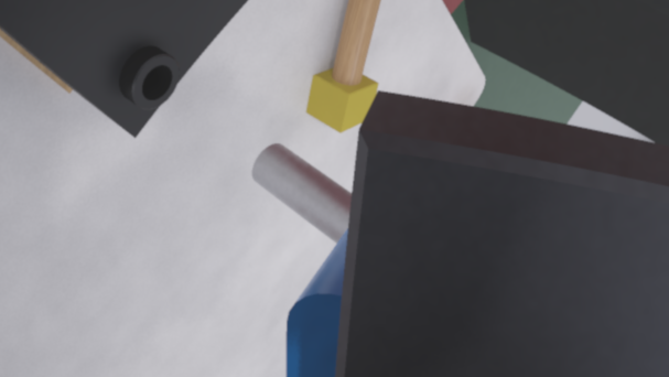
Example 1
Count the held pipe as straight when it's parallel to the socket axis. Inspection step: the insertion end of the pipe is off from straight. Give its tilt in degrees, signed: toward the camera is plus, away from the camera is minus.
-3°
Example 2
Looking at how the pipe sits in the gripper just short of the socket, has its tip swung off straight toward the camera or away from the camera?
Its tip has swung 3° away from the camera.
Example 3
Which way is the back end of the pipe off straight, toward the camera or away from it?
Toward the camera, by 3°.
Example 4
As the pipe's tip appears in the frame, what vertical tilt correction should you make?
Tip tilted down
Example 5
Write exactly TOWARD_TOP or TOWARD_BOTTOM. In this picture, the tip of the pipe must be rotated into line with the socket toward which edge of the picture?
TOWARD_BOTTOM
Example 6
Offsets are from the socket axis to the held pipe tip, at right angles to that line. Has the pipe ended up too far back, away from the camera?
No
